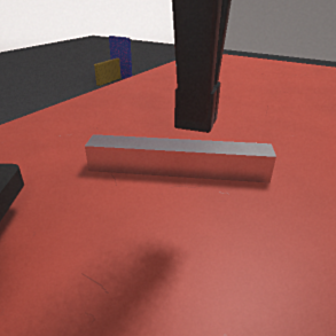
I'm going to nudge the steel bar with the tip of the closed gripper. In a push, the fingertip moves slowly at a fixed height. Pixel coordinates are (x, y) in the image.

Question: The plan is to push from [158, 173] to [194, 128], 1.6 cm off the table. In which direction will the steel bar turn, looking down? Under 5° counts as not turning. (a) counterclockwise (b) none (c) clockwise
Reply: c
